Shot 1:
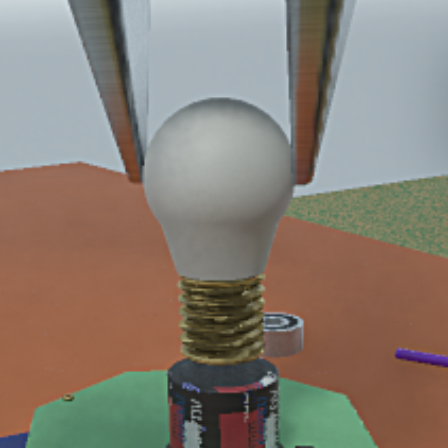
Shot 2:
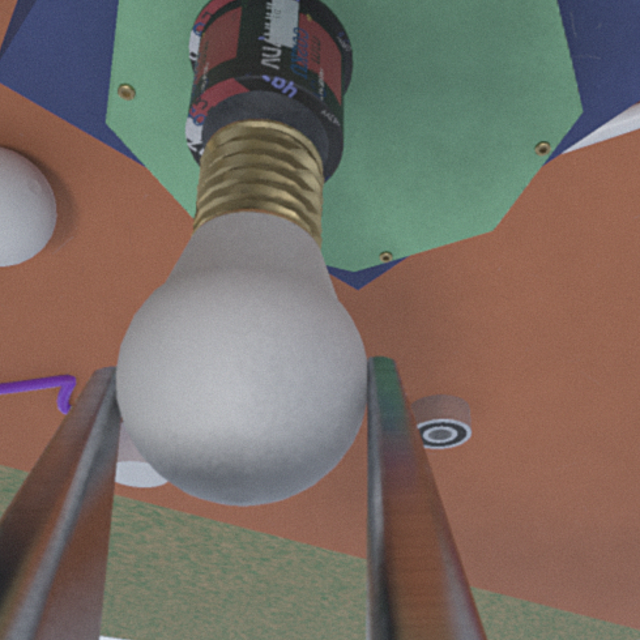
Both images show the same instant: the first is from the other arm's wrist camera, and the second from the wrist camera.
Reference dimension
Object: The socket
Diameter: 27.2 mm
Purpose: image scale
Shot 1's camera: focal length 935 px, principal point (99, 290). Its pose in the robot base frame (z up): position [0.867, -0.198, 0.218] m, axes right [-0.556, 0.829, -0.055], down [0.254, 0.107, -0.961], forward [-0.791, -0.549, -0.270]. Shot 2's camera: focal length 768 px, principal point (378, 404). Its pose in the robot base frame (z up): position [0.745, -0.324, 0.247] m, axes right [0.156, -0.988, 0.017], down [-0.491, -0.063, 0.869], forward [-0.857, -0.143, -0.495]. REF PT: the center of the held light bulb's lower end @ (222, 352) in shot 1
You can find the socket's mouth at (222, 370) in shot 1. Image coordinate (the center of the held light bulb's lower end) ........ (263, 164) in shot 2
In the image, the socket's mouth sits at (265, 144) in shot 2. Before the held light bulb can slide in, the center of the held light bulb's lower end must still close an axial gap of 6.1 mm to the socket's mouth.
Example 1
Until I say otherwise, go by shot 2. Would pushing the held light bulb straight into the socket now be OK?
Yes. It's lined up and straight, so slide it straight in.
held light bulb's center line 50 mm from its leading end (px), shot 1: (219, 188)
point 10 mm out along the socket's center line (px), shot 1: (221, 339)
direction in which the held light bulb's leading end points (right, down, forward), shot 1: [0.05, 0.96, 0.27]
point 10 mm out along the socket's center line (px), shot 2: (262, 177)
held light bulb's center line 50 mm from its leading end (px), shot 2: (247, 363)
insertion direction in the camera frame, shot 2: [-0.02, -0.87, 0.50]
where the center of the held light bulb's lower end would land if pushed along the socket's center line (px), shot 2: (265, 144)
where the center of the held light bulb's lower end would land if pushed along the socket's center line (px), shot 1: (222, 371)
